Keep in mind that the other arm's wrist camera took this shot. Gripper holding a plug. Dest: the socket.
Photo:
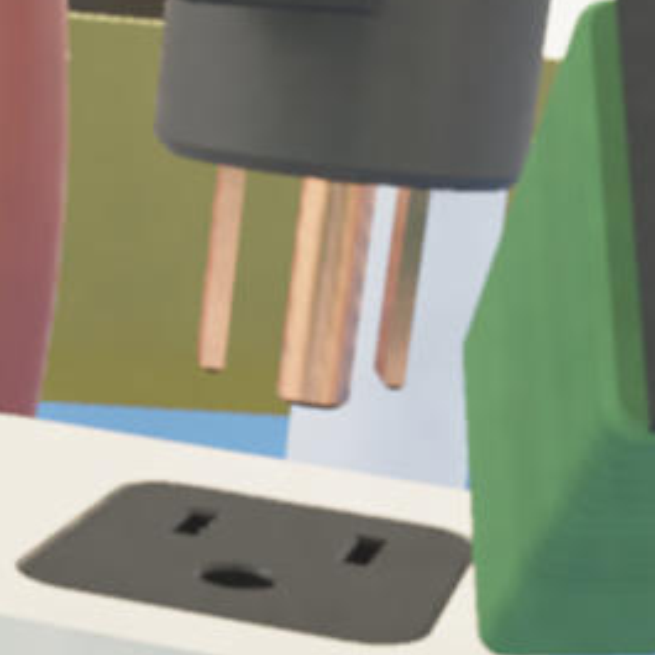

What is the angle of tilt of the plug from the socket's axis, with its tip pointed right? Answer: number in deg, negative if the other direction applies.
0

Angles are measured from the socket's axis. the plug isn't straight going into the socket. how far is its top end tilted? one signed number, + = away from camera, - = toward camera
+2°

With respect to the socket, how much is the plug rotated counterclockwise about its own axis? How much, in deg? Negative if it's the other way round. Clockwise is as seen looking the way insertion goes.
18
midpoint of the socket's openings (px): [259, 553]
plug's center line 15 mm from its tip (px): [332, 165]
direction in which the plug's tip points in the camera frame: [-0.10, 0.96, 0.26]
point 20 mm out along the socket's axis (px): [291, 271]
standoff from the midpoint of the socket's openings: 12.3 mm
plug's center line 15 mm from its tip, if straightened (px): [330, 166]
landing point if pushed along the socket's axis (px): [284, 557]
